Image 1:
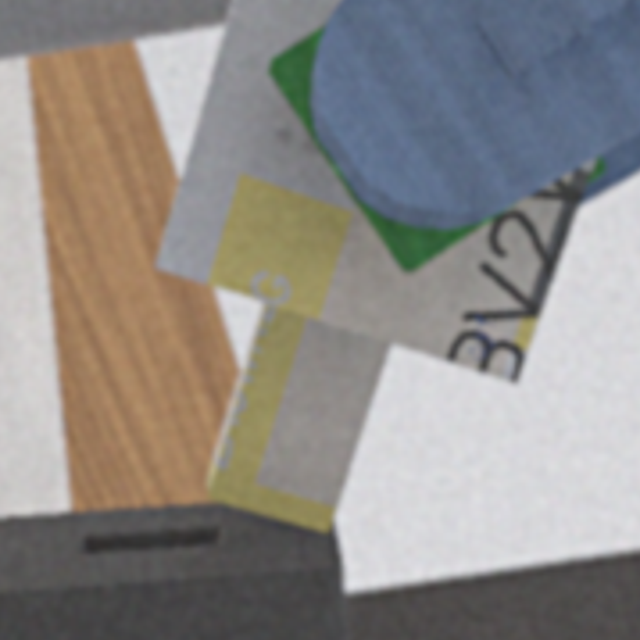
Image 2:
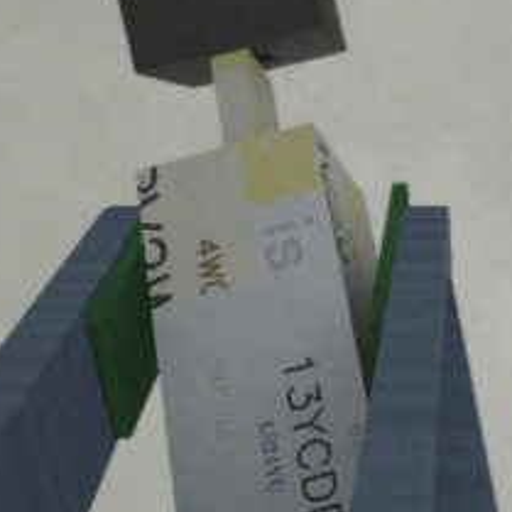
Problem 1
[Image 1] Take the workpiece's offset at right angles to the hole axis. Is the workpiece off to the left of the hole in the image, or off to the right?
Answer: It's off to the right.
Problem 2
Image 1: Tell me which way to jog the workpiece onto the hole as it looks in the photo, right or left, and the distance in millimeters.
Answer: Left, 6.6 millimeters
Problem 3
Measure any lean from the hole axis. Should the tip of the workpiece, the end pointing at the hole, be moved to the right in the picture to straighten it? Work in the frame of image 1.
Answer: Yes
